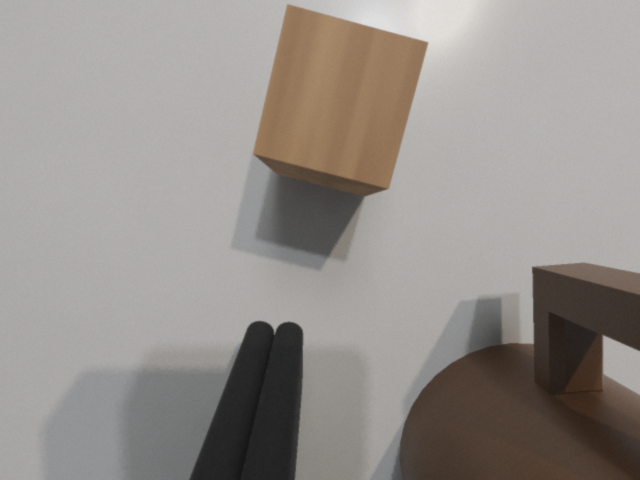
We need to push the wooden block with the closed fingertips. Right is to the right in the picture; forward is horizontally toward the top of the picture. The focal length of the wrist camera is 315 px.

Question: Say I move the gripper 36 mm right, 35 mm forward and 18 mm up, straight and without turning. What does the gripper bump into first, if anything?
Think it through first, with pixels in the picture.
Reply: Path of the gripper's tip: [276, 354] to [452, 219]
Height above the table: 14 mm to 32 mm
Nothing is in the way.
Answer: Nothing

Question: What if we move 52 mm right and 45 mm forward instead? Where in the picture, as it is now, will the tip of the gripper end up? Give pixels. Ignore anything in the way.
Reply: [490, 175]

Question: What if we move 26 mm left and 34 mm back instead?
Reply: [178, 477]

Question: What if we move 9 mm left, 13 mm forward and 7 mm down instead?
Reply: [247, 297]

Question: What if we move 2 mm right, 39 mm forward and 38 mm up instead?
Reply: [244, 190]
